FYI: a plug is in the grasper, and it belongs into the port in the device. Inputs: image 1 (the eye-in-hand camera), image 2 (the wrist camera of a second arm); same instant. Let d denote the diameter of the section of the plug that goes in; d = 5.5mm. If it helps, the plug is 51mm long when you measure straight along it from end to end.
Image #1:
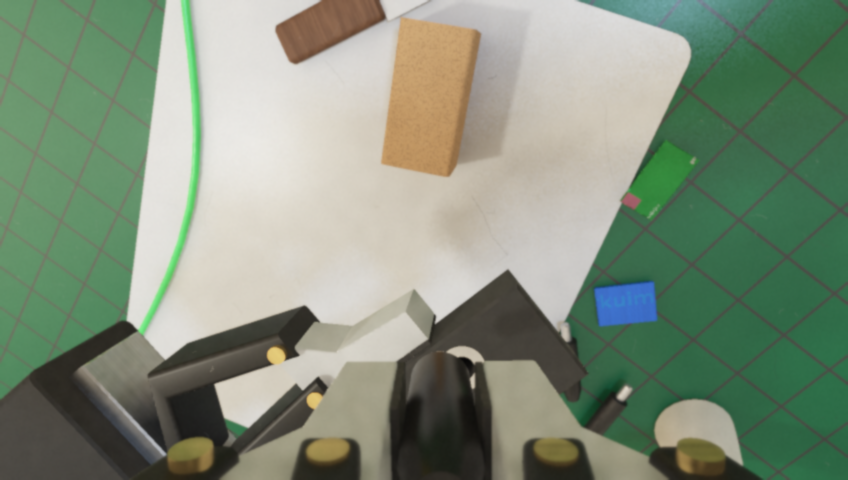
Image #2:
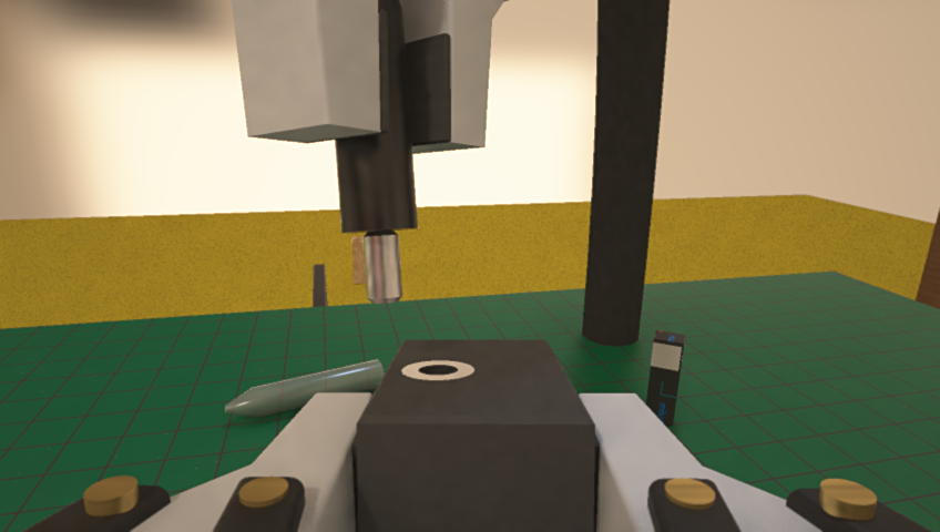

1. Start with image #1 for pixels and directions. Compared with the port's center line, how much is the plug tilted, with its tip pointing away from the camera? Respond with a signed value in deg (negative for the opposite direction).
4
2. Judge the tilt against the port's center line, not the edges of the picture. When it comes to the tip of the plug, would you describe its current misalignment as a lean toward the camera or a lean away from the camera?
Away
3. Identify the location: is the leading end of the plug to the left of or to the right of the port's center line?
Left
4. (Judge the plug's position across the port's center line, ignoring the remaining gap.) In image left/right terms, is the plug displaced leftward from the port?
Yes
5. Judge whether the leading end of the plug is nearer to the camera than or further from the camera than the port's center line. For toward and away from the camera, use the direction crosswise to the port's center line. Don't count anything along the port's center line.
Nearer
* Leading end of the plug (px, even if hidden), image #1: [440, 362]
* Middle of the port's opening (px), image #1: [461, 368]
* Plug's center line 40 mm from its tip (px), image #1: [440, 455]
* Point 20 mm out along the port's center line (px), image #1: [466, 409]
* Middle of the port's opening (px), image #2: [438, 370]
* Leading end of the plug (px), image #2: [385, 302]
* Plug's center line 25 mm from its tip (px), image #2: [373, 138]
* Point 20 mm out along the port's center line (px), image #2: [437, 241]
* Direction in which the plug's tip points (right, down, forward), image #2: [0.07, 1.00, 0.04]
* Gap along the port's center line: 10.7 mm
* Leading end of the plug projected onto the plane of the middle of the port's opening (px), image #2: [386, 370]
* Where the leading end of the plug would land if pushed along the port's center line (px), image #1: [440, 344]
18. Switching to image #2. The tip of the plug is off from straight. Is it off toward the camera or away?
toward
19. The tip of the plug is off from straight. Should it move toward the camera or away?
away
